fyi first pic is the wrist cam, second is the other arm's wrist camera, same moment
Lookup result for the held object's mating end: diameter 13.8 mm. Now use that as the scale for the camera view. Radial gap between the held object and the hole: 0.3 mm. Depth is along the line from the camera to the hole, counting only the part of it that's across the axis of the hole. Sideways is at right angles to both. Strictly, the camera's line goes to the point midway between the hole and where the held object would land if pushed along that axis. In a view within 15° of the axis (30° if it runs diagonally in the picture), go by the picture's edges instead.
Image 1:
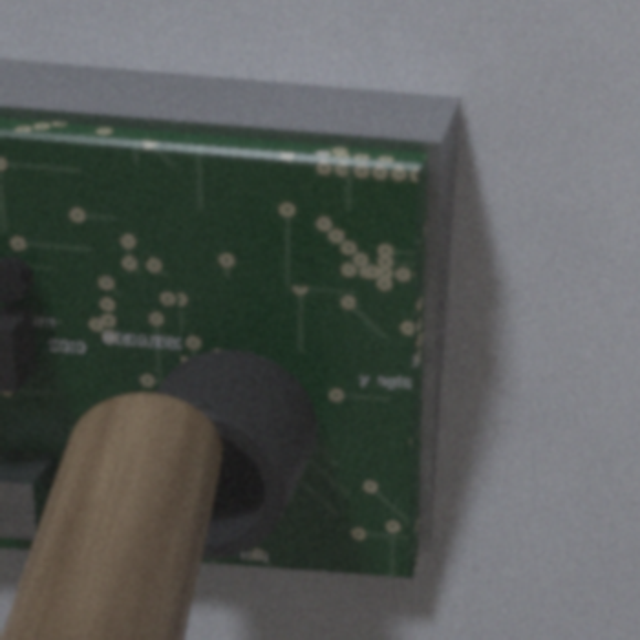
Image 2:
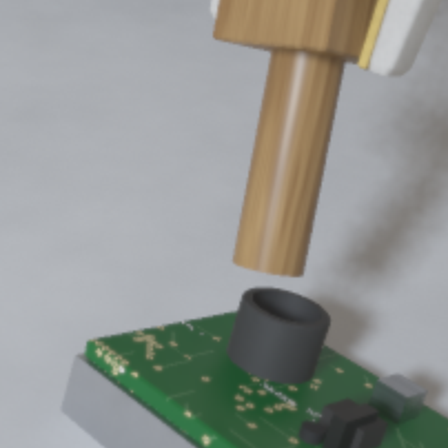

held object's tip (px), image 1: (146, 451)
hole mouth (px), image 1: (197, 488)
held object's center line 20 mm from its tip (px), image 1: (103, 609)
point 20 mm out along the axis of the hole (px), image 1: (121, 617)
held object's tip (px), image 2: (267, 268)
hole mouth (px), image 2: (286, 306)
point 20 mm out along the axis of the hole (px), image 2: (314, 216)
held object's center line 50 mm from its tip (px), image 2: (317, 7)
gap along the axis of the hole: 10 mm
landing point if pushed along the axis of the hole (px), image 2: (253, 315)
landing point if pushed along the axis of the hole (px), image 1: (184, 394)

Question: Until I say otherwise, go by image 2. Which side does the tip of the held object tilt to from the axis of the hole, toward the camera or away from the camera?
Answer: toward

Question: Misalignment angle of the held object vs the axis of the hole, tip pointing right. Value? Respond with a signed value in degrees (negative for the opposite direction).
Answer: 6

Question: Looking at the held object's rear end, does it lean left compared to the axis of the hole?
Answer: yes

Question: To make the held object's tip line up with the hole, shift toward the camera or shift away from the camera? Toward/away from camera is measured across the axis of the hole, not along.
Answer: away

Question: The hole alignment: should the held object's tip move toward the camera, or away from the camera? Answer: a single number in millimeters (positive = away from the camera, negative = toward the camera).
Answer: 10

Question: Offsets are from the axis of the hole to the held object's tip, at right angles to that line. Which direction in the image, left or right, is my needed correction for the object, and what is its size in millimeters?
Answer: Right, 6 mm

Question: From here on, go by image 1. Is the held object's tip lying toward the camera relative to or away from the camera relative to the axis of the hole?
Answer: toward

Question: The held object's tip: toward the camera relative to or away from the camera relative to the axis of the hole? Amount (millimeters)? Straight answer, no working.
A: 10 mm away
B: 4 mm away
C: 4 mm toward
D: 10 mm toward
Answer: D
